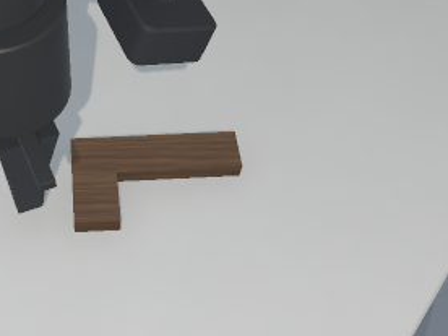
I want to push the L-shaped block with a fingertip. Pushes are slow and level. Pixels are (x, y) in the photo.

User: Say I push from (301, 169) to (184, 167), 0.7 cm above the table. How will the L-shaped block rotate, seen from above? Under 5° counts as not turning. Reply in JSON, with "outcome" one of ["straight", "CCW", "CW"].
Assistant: {"outcome": "straight"}
